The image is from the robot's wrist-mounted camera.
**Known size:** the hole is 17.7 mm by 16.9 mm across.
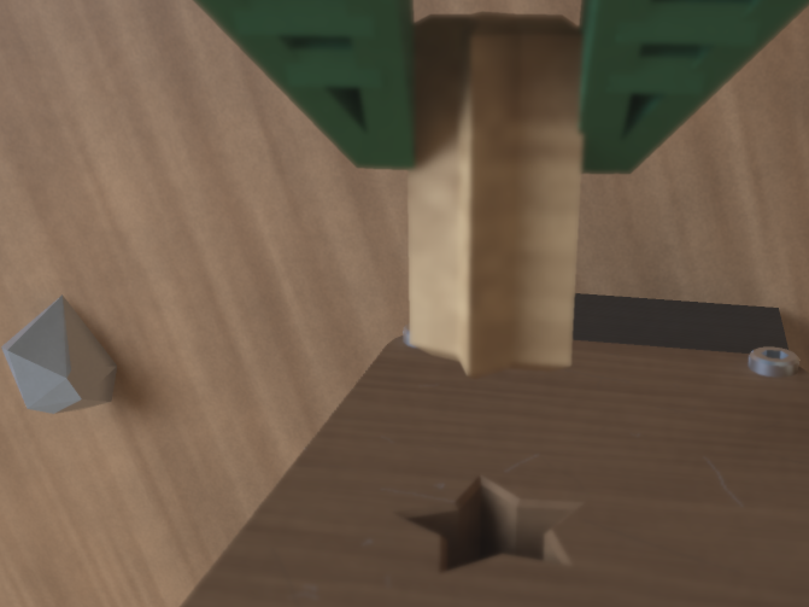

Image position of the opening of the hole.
[493, 523]

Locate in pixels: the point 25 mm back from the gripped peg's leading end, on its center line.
[503, 71]

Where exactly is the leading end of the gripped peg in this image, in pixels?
[496, 355]

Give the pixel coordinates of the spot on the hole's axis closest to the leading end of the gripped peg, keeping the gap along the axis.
[497, 352]

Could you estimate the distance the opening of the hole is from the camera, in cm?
10.5 cm

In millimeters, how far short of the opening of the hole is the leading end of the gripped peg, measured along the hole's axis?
18 mm

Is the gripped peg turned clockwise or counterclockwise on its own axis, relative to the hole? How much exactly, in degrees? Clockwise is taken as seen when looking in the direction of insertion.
Counterclockwise, 10°

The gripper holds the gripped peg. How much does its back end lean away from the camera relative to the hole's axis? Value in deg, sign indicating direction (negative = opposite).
0

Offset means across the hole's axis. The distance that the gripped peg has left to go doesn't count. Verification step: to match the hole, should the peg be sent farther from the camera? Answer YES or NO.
YES

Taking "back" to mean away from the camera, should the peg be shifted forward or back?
back

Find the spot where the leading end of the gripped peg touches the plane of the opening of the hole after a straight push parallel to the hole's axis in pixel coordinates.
[492, 528]

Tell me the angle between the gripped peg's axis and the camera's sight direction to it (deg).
69°

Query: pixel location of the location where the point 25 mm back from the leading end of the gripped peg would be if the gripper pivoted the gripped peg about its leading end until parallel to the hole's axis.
[503, 71]
